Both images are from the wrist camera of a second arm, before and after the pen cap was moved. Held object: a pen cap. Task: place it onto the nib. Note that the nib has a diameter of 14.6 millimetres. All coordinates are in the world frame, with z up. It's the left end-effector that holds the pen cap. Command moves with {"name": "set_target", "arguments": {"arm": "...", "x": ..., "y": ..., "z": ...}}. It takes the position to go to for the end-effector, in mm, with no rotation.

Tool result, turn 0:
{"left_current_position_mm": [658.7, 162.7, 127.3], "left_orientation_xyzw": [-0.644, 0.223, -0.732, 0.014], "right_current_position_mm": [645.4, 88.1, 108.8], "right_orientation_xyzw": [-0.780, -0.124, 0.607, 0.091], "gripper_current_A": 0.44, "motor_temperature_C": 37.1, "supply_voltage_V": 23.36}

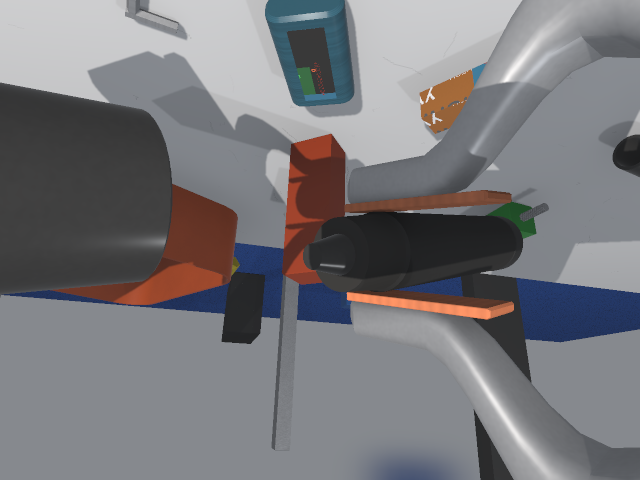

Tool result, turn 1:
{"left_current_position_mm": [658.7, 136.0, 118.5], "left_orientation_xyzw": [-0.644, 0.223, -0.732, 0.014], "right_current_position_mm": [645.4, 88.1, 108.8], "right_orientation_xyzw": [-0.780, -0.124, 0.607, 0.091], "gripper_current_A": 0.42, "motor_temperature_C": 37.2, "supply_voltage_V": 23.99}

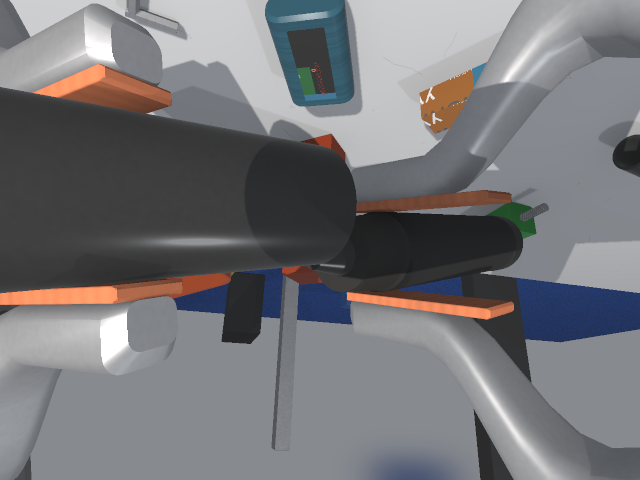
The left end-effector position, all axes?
[658.7, 136.0, 118.5]
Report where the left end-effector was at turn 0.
[658.7, 162.7, 127.3]
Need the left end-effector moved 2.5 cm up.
{"name": "set_target", "arguments": {"arm": "left", "x": 658.7, "y": 136.0, "z": 143.5}}
